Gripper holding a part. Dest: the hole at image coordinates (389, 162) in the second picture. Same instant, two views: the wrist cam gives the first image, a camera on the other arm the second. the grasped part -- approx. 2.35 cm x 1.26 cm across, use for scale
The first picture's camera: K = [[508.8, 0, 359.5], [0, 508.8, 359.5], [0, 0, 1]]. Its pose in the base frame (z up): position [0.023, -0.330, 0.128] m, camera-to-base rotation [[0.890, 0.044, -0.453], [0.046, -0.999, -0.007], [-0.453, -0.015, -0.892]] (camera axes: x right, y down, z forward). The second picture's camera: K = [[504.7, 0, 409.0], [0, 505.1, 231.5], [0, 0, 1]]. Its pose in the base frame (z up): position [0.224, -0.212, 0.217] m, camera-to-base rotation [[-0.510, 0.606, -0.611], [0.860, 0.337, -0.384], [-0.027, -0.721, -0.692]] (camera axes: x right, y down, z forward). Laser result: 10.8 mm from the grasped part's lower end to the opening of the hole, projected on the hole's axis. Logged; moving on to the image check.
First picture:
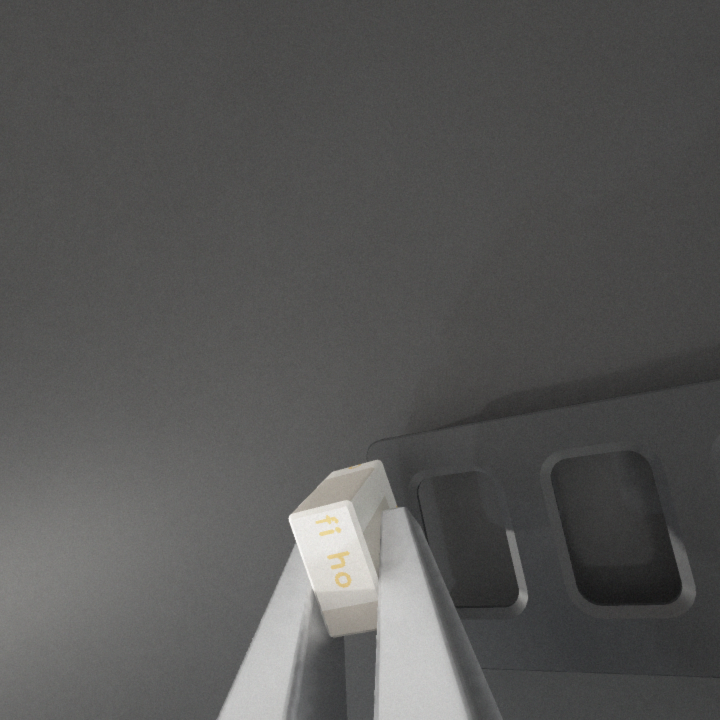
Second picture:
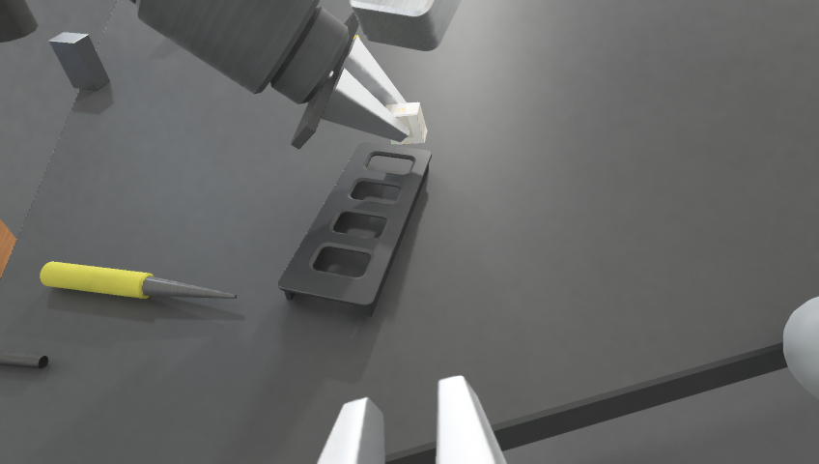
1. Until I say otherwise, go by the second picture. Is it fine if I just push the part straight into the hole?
Not yet. Swing the part's rear end 12° right and 7° away from the camera, pivoting on its leading end. Roll it 4° clockwise, as seen from its rear end. Move the part 14.4 mm left and 12.0 mm towards the camera. Then slide it straight in.
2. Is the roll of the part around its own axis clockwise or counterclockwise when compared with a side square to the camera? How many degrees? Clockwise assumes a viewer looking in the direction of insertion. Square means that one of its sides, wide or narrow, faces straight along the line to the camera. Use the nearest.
21° clockwise
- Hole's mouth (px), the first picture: x=464, y=541
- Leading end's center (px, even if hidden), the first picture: x=372, y=514
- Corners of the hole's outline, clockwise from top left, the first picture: x=411, y=480, x=490, y=469, x=522, y=609, x=438, y=610
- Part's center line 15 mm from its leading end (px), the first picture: x=354, y=545
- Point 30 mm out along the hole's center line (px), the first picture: x=416, y=594
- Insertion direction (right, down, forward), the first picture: [0.45, 0.01, 0.89]
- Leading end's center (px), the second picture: x=409, y=138
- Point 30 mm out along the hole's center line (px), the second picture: x=386, y=124
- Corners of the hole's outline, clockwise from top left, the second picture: x=372, y=152, x=414, y=157, x=407, y=174, x=364, y=168
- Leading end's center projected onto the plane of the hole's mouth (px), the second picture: x=409, y=151
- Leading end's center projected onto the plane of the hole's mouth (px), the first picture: x=391, y=503
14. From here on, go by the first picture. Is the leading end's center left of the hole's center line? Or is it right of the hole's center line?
Left
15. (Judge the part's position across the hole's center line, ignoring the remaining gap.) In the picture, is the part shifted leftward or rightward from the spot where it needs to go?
It's shifted leftward.
